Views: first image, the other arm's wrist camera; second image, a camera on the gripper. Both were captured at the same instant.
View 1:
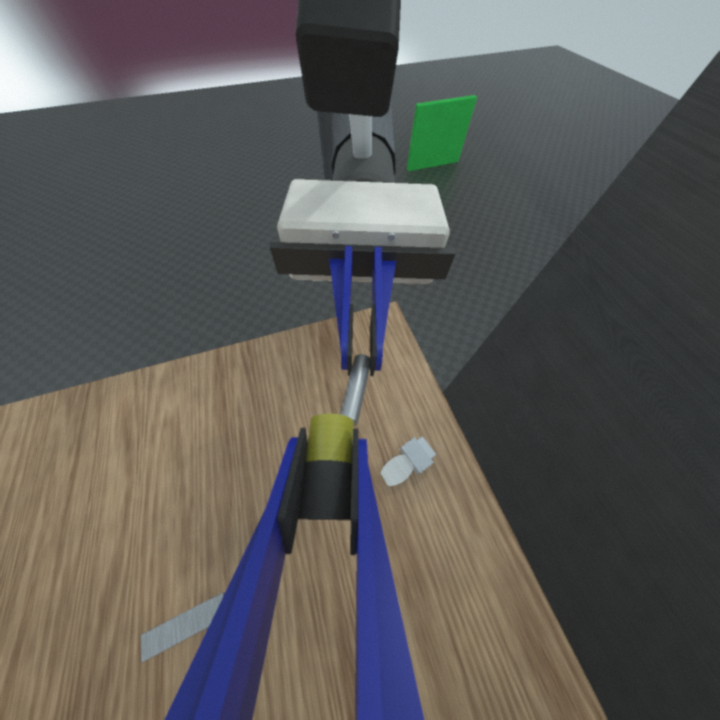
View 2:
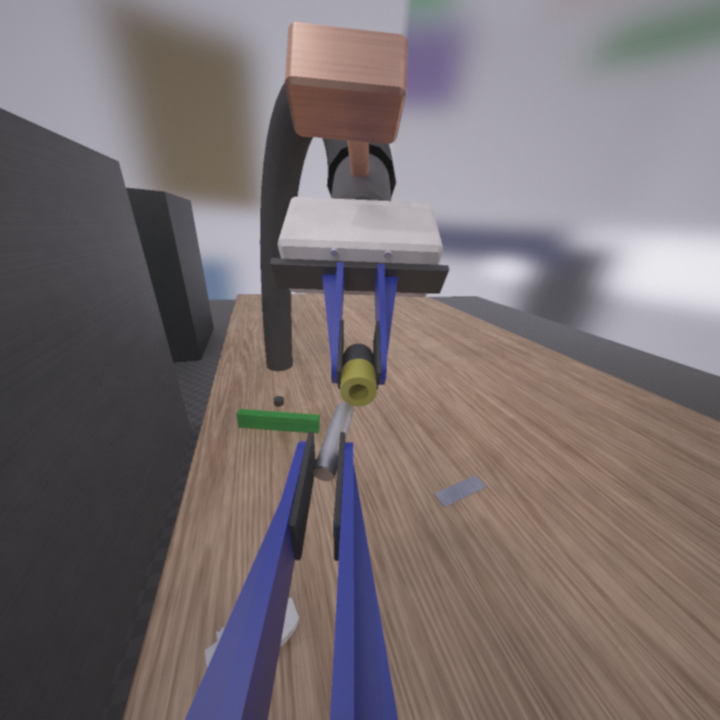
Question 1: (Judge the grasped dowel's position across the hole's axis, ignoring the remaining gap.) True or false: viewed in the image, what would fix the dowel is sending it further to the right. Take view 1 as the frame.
False
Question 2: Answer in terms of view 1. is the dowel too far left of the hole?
no
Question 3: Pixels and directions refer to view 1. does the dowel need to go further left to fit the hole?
yes
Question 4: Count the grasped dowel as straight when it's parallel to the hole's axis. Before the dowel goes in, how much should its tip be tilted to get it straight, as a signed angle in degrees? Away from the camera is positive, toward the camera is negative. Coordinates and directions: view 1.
+2°
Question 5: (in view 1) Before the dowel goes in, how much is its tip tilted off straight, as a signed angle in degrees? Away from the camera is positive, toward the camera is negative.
-2°
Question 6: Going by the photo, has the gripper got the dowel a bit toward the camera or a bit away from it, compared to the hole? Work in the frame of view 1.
A bit away from the camera, 8.3 mm.
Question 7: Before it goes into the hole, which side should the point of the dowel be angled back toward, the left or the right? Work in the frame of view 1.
It should be angled back toward the right.
